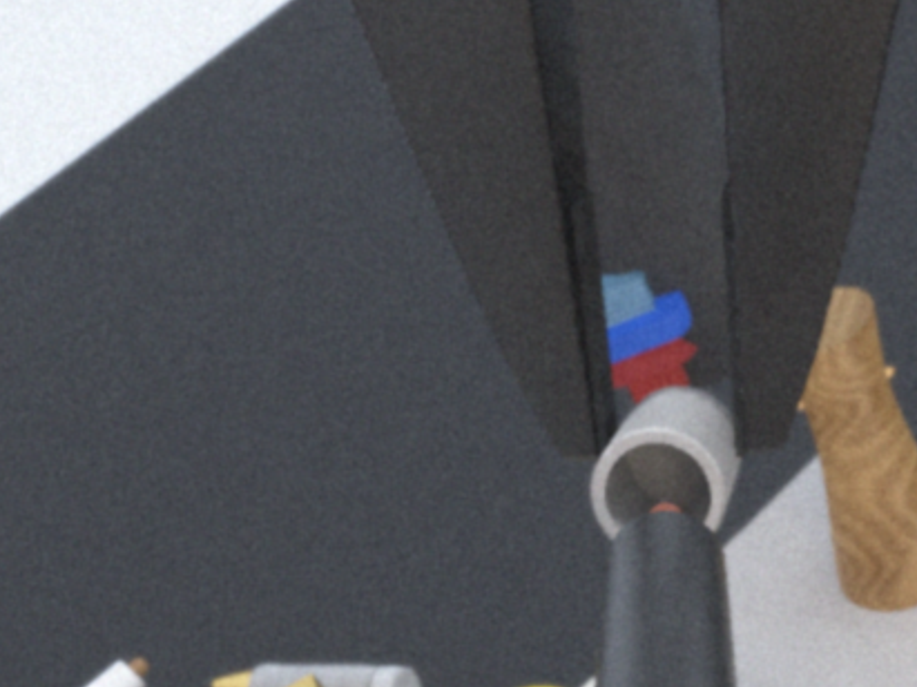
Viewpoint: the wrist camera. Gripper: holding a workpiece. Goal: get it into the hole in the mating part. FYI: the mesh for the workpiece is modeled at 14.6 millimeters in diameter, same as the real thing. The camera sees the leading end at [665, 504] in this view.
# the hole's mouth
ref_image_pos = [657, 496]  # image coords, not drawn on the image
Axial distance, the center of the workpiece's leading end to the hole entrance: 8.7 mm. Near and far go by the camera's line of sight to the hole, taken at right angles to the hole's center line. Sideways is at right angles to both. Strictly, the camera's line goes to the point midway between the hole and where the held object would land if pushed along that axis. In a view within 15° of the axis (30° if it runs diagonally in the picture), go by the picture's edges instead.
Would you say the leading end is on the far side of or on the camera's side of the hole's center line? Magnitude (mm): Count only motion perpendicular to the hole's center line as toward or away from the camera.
camera's side, 2.5 mm
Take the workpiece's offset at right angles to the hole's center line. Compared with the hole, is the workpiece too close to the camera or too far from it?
Too close
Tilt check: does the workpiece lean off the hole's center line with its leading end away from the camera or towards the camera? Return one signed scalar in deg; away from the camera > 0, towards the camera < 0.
-1
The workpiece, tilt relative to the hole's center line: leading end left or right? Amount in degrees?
left, 9°
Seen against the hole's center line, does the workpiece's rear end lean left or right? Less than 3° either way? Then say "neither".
right
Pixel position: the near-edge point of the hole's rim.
[680, 448]
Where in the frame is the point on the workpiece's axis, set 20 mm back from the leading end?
[665, 565]
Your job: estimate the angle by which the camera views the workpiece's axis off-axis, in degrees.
21°
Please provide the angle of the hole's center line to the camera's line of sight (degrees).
19°
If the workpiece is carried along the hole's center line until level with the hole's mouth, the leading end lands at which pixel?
[674, 485]
